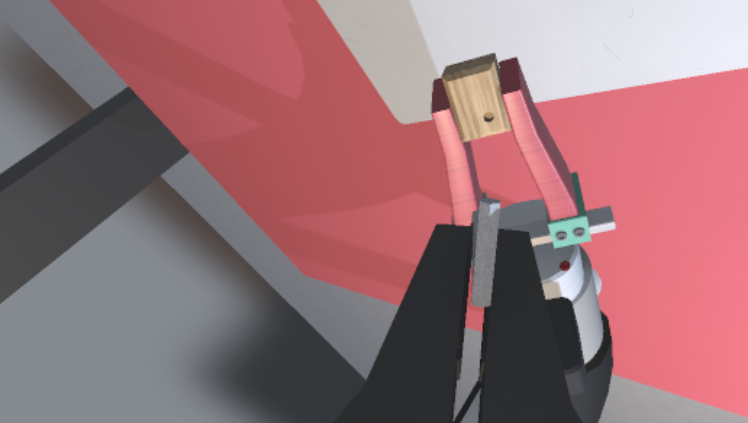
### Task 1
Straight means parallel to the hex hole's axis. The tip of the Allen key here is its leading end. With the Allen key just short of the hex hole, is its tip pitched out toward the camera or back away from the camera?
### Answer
Back away from the camera

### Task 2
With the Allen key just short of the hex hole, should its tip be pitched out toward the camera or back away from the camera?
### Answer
Out toward the camera

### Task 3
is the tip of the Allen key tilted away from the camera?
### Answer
yes

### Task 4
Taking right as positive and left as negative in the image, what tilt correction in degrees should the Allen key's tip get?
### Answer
2.6°

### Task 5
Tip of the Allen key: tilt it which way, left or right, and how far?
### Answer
2.6° to the right

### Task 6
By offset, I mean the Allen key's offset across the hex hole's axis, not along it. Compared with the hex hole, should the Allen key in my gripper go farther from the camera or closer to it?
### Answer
It should go closer to the camera.

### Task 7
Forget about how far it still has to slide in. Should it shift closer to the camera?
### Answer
Yes
